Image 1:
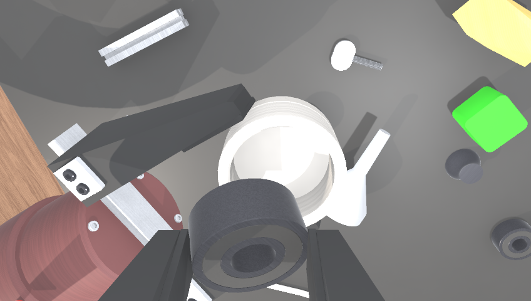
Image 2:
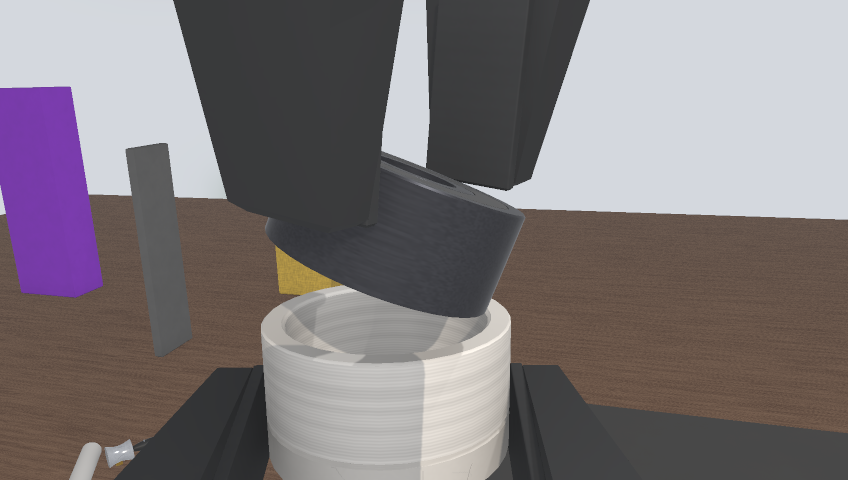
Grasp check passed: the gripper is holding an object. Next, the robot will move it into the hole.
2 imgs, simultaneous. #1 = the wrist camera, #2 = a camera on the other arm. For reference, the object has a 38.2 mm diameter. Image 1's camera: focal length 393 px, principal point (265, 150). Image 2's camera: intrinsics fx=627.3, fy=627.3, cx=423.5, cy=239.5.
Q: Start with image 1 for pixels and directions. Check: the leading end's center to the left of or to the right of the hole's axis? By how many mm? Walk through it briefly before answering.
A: Leading end at (243, 218), hole at (282, 177)
Gap along the axis ≈ 14.2 mm
Pushed straight in, it lands at (246, 198)
Its miss has a component of 34.8 px left
Scale that way ≈ 2.67 px/mm
Offset = 34.8 / 2.67 = 13.0 mm
Final answer: Left, 13.0 mm
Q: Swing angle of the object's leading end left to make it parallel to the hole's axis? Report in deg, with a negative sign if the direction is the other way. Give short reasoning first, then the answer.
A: Leading end at (243, 218)
10 mm back along its center line: (249, 242)
If it were straight, that would be at (241, 235)
The difference has a component of 7.6 px right
At about 3.08 px/mm, that's 7.6 / 3.08 = 2.5 mm
Its tail end leans asin(2.5 / 10) = 14° that way, so its leading end points left
Final answer: -14
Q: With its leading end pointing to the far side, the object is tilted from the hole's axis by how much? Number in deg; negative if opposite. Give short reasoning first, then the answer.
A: Leading end at (243, 218)
10 mm back along its center line: (249, 242)
If it were straight, that would be at (241, 235)
The difference has a component of 7.2 px to the far side
At about 2.57 px/mm, that's 7.2 / 2.57 = 2.8 mm
Its tail end leans asin(2.8 / 10) = 16° that way, so its leading end points to the near side
Final answer: -16
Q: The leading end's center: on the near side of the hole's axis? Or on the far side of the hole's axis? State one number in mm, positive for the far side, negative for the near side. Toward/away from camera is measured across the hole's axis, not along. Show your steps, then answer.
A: Image 1: leading end at (243, 218), hole at (282, 177)
Image 2: leading end at (378, 264), hole at (387, 314)
Let g be the gap along the axis, d the offset away from image 1's camera, and s the offset to the right in image 1
s ≈ -13.0 mm
In image 1 it looks 13.7 mm out along the axis: 0.45 g + 0.89 d + 0.09 s = 13.7
In image 2 it looks 8.2 mm out along the axis: 0.95 g - 0.21 d + 0.25 s = 8.2
Solving: g = 14.2 mm, d = 9.5 mm
Final answer: +9.5
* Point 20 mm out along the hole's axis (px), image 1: (283, 205)
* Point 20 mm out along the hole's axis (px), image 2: (384, 213)
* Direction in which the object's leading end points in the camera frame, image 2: [-0.36, 0.92, 0.16]
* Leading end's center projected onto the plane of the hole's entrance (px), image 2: (380, 345)
